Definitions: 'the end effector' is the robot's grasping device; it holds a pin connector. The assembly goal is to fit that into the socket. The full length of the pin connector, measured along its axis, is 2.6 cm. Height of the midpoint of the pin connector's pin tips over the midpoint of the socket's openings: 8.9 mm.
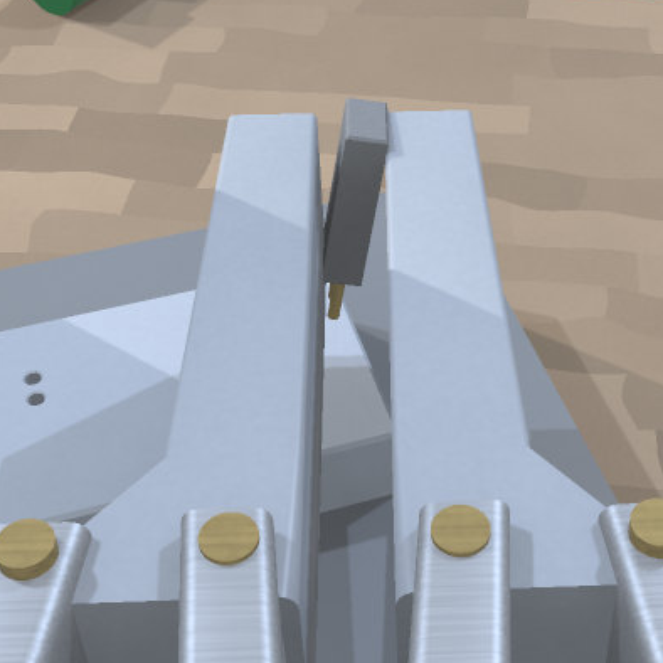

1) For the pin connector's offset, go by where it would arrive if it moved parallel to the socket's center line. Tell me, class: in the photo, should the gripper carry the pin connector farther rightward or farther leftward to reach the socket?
It should carry it farther leftward.
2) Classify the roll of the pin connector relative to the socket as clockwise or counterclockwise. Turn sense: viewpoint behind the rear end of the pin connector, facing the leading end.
Clockwise
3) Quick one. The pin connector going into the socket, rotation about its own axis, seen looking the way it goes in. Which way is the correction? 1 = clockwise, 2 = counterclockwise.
2
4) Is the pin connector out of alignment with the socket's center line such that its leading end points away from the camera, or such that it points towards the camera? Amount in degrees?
1 deg towards
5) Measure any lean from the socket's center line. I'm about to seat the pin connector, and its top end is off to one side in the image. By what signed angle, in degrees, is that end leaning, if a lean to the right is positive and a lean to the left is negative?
11°
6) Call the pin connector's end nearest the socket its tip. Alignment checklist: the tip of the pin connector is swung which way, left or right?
left
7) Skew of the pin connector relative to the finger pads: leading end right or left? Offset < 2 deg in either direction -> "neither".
Left
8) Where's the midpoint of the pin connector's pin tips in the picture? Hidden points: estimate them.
(333, 306)
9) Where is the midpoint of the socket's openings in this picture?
(34, 387)
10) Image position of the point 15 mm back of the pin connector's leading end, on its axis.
(352, 202)
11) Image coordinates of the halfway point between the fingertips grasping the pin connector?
(354, 194)
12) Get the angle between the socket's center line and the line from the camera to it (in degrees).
46
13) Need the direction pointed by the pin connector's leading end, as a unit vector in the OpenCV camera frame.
[-0.19, 0.78, 0.59]
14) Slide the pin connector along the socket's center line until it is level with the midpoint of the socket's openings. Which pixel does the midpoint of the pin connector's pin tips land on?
(336, 360)
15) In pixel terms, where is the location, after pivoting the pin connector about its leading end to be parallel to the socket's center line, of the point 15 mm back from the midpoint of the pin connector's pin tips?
(327, 206)
